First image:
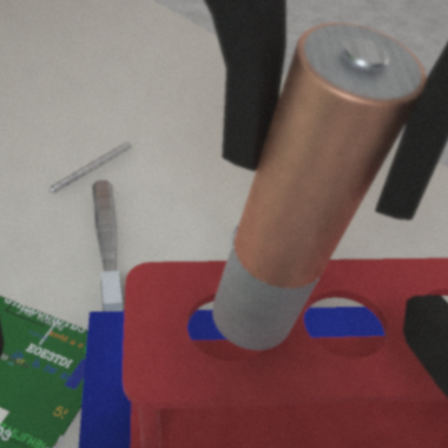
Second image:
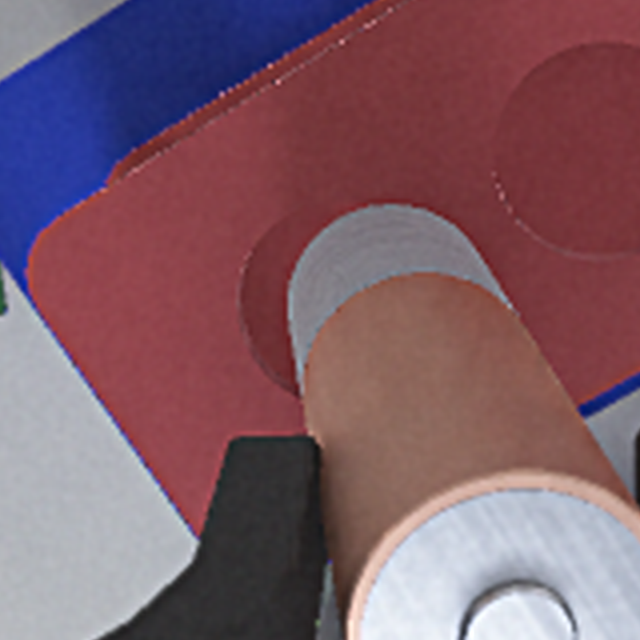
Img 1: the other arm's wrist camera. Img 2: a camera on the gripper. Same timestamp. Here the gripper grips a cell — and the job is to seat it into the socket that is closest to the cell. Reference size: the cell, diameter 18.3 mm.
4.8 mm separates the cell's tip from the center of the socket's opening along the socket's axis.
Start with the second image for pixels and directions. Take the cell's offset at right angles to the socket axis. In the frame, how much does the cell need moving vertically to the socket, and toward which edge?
1.6 mm, toward the bottom edge
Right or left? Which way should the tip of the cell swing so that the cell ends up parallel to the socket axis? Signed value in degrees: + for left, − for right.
-8
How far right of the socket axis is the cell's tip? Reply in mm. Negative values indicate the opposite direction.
4.4
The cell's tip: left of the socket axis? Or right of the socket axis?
Right
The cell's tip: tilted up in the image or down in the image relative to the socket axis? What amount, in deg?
Up, 1°
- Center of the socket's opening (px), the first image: [229, 325]
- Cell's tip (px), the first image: [251, 315]
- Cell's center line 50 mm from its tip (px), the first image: [325, 145]
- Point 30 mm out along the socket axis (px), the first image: [242, 232]
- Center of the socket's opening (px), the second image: [344, 307]
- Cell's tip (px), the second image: [389, 303]
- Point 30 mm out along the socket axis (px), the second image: [318, 408]
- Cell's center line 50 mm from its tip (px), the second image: [473, 522]
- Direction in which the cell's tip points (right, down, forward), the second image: [-0.15, -0.33, 0.93]
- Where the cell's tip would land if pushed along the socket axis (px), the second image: [391, 290]
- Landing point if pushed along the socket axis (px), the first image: [249, 328]
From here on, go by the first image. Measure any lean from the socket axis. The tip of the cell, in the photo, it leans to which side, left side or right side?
left
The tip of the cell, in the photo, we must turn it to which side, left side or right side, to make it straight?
right
